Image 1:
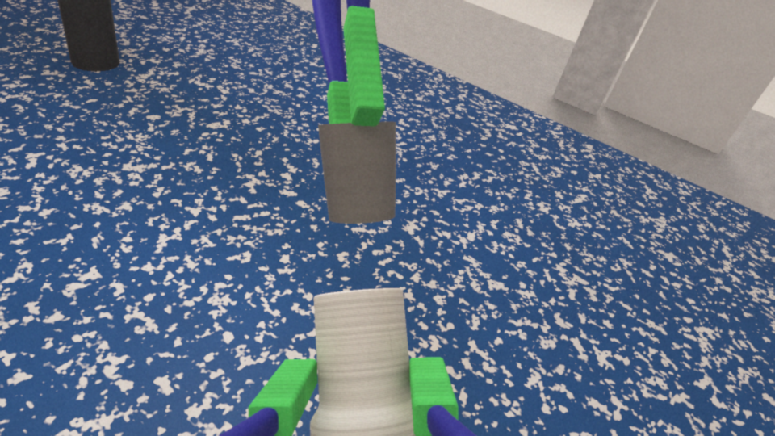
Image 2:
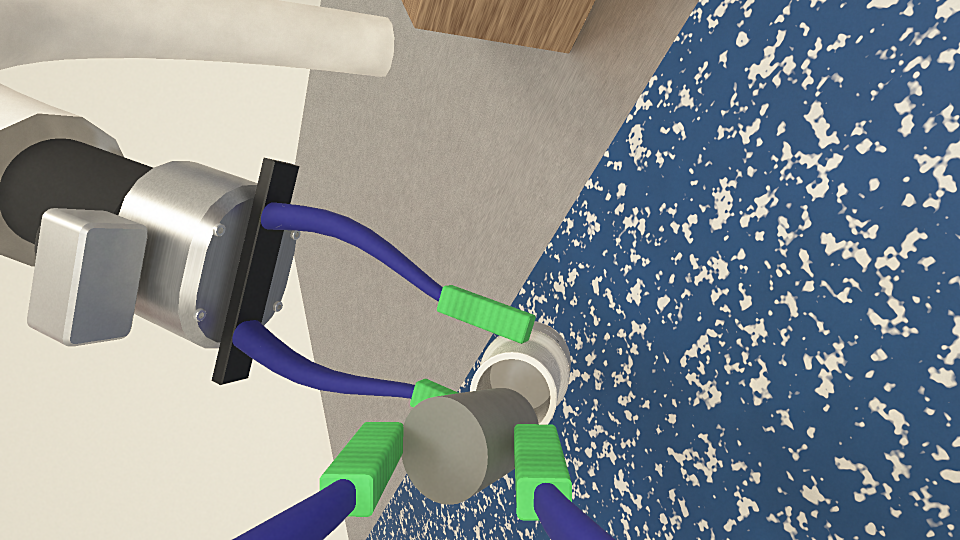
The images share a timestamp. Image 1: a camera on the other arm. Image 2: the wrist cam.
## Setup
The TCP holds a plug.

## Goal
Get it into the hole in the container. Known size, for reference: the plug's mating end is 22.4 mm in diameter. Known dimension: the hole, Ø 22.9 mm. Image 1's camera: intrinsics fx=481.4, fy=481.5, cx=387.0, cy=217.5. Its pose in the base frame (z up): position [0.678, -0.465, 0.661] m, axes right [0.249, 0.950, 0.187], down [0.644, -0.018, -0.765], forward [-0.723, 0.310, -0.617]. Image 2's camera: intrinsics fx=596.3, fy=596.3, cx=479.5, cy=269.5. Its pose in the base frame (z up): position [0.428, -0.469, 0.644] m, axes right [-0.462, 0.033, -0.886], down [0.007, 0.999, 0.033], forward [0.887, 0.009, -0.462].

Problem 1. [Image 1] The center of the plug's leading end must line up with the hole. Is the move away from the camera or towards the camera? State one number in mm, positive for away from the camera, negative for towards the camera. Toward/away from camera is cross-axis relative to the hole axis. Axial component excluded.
-1.0
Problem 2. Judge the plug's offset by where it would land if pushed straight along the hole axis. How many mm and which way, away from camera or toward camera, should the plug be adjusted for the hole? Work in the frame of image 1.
1.0 mm toward the camera.
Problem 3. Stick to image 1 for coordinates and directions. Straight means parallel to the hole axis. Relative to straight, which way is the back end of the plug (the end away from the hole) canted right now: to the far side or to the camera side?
Camera side
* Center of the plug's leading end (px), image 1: (362, 217)
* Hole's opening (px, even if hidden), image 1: (358, 292)
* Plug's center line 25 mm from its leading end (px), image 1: (357, 137)
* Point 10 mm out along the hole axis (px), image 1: (356, 259)
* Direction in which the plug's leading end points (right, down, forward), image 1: [0.04, 0.99, 0.17]
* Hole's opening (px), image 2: (512, 396)
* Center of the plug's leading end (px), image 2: (503, 427)
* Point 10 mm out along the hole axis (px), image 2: (508, 404)
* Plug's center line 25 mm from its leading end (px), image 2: (452, 446)
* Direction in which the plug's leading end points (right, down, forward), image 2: [0.51, 0.05, 0.86]
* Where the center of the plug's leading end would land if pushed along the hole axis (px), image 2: (513, 406)
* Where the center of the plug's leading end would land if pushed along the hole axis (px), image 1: (367, 292)
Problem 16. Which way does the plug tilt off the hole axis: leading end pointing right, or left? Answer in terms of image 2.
Right
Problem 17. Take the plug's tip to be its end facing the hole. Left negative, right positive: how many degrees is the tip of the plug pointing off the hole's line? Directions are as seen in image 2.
21°
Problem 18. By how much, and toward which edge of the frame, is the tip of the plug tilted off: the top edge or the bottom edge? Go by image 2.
4° toward the bottom edge
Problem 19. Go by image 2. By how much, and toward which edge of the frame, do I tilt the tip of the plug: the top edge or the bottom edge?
4° toward the top edge
